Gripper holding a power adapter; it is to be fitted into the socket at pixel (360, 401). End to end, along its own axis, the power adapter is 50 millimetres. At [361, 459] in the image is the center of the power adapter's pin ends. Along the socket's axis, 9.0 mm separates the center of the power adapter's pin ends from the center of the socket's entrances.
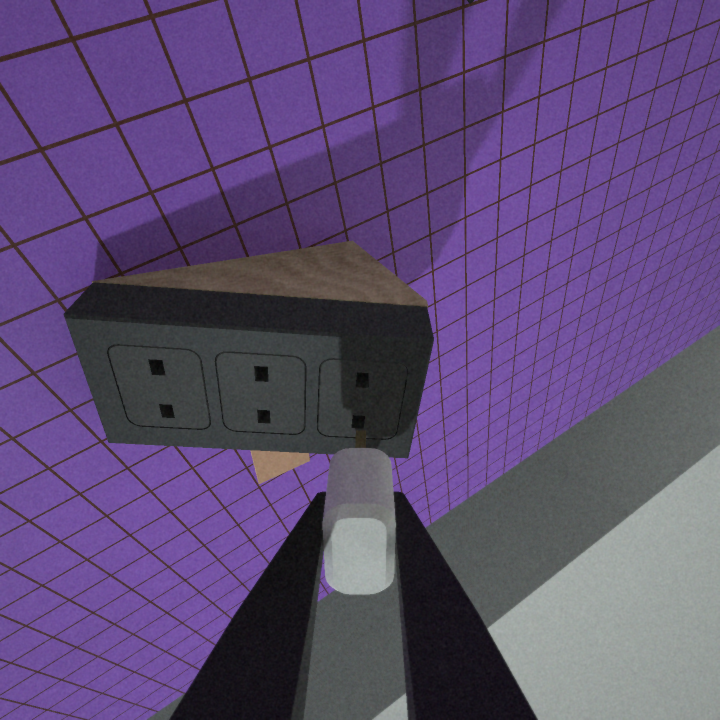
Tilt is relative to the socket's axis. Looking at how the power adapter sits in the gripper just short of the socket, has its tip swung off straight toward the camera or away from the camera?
Its tip has swung 13° away from the camera.
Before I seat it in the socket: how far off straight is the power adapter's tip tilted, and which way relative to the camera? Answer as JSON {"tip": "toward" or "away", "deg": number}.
{"tip": "away", "deg": 13}
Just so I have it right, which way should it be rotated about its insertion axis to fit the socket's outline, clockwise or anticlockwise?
Clockwise
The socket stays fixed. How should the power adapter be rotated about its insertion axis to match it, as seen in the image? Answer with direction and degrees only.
clockwise 5 degrees
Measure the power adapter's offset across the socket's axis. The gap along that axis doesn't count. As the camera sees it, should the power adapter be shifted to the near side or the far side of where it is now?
the near side
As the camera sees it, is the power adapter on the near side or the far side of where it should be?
the far side
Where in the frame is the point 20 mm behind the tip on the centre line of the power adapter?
[360, 493]
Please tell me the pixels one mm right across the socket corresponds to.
2.6
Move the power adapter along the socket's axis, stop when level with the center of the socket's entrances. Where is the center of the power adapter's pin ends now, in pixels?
[361, 442]
